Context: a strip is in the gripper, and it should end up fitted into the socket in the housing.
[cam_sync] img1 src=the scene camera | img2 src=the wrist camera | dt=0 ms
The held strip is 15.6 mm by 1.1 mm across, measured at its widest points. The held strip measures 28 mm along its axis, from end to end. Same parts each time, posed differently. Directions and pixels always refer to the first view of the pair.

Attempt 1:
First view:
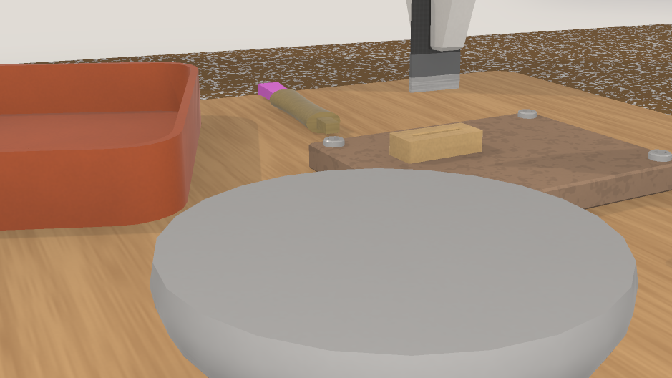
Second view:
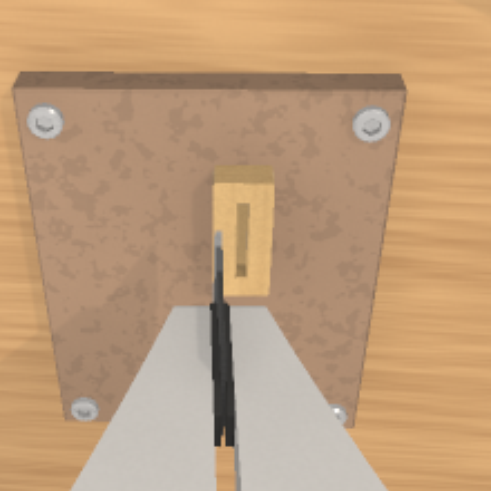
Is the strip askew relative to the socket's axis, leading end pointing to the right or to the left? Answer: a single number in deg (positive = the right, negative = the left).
1
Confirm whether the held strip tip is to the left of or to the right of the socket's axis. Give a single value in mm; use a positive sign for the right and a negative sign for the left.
-1.0
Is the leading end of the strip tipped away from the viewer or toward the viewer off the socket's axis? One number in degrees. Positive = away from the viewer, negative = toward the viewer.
-3
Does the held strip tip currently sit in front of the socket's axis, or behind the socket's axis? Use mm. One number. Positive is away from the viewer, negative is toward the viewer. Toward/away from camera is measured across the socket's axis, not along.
-6.0
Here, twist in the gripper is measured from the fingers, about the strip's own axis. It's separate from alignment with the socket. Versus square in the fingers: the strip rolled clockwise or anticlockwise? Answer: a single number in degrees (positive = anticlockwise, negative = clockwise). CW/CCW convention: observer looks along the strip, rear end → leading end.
0
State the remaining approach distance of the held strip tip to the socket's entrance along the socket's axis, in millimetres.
13.2 mm

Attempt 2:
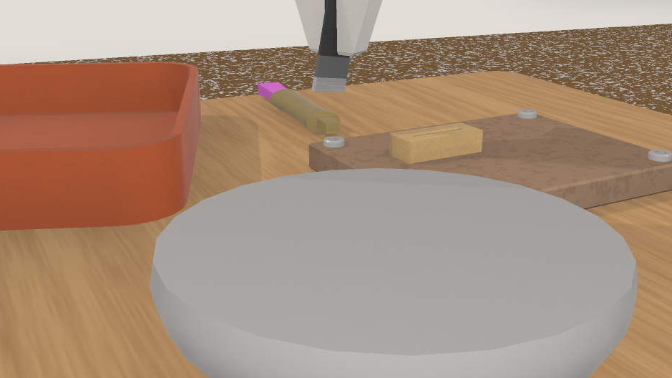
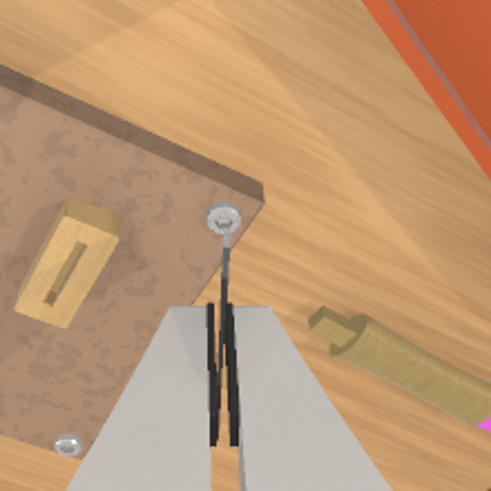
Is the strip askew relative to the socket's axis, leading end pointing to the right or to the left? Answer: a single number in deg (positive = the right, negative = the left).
-9
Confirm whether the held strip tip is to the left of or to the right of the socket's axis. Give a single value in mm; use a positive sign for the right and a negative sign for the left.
-30.9
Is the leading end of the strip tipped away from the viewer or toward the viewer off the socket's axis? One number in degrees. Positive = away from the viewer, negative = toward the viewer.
-7
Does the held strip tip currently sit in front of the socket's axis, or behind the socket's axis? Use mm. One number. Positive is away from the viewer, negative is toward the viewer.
4.1
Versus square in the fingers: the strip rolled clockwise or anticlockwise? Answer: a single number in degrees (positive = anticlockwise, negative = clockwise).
0
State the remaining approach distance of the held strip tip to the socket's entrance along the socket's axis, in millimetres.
10.2 mm

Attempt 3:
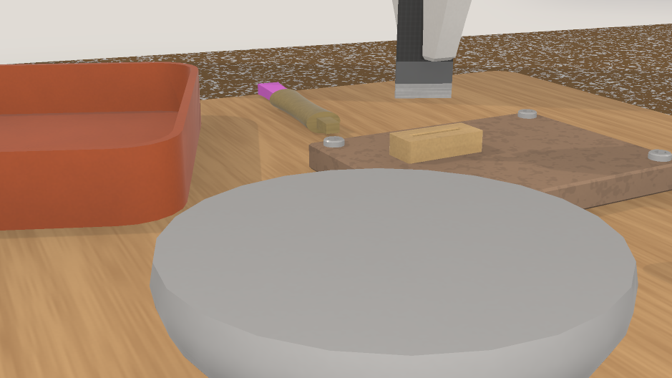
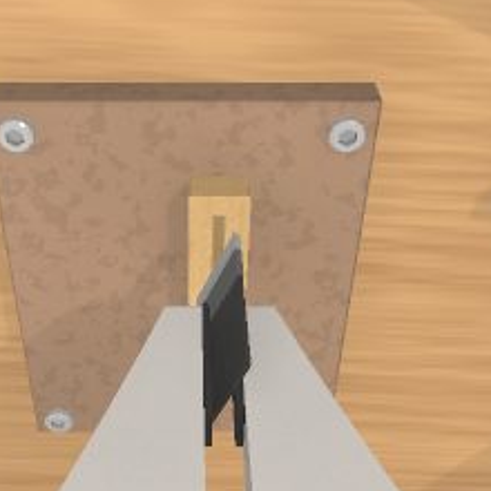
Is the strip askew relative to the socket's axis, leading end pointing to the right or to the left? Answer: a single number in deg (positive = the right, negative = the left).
-1
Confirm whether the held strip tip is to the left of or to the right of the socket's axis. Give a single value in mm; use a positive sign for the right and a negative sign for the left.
-4.2
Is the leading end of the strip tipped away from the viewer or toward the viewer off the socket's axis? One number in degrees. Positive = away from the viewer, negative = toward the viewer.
-1
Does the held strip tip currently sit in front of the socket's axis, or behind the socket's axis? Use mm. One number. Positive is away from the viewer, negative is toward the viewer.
-3.6
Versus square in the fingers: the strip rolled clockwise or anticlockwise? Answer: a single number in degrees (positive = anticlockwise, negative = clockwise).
-22
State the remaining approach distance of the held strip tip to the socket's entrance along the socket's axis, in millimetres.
10.5 mm

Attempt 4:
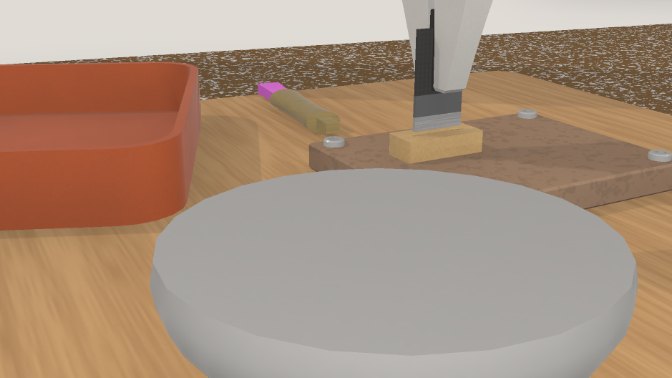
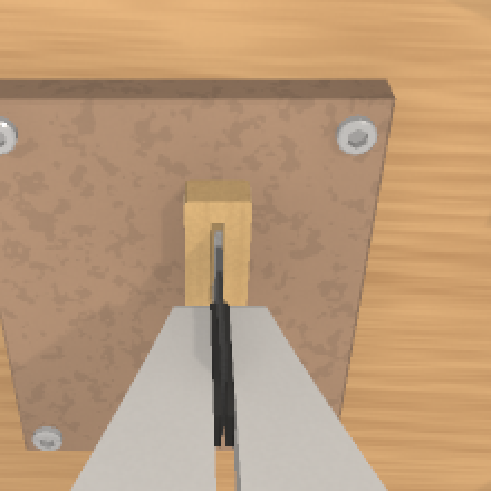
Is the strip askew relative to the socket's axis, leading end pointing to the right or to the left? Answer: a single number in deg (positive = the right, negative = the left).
0
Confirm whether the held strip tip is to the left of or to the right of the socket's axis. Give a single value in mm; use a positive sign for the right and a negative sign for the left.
0.0
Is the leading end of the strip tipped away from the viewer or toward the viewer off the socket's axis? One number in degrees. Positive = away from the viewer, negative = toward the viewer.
0
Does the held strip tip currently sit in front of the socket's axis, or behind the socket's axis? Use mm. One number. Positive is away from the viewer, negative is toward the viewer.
0.0
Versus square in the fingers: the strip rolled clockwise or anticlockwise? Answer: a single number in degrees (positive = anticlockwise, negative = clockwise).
0
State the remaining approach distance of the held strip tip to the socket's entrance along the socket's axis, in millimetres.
1.1 mm
